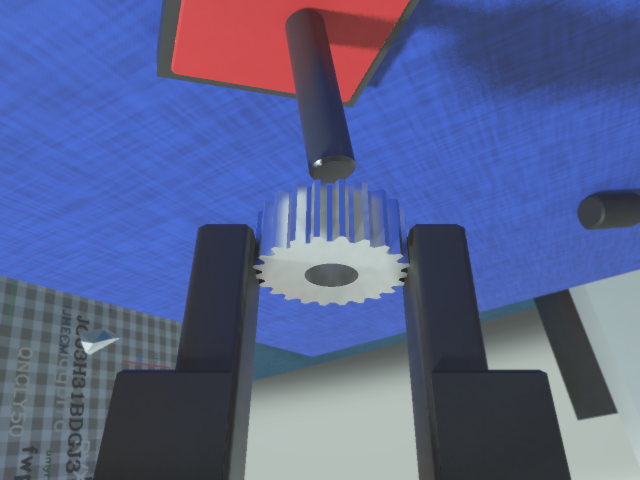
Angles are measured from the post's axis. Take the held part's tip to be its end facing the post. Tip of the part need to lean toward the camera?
Yes

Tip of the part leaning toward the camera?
No

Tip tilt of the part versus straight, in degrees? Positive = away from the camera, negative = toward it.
+5°

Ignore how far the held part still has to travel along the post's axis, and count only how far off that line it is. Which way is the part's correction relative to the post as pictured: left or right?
Right

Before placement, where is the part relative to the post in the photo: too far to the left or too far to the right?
It's too far to the left.

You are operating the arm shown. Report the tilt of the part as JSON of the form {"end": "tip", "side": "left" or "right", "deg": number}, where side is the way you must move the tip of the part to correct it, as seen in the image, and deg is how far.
{"end": "tip", "side": "left", "deg": 9}

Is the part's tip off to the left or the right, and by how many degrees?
The right, 9°

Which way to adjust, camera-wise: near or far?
Near.
